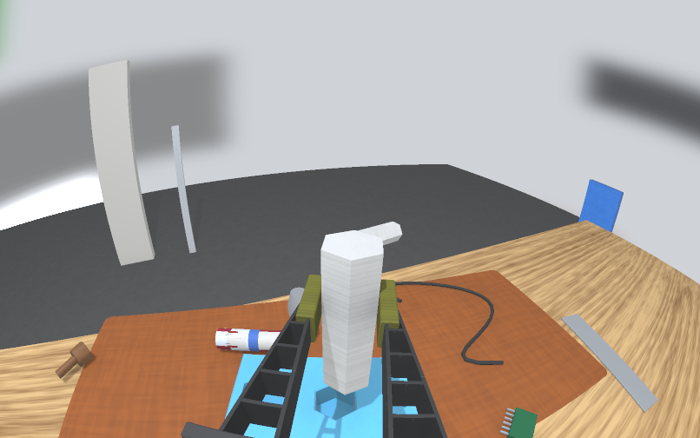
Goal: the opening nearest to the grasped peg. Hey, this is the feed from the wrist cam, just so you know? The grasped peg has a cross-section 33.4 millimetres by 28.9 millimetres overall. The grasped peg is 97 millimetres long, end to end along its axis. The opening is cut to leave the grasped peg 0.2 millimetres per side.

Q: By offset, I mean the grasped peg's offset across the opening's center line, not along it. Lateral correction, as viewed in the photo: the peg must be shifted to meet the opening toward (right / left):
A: Left

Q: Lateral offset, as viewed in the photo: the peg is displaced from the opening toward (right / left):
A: Right

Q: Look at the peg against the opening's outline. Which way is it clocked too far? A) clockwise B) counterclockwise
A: A

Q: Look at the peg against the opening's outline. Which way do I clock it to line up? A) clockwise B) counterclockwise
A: B
